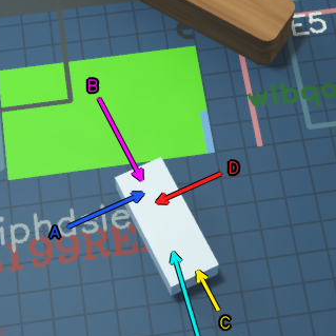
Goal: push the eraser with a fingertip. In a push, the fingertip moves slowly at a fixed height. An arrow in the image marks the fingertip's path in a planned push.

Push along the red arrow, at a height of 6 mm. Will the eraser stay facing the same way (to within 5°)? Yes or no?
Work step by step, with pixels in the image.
The push goes from (220, 173) to (157, 201).
In the image, it goes mostly left.
The center of mass is at (166, 225).
The push's line passes above the center of mass.
Pushing left, above the center of mass, turns it counterclockwise.
Answer: No
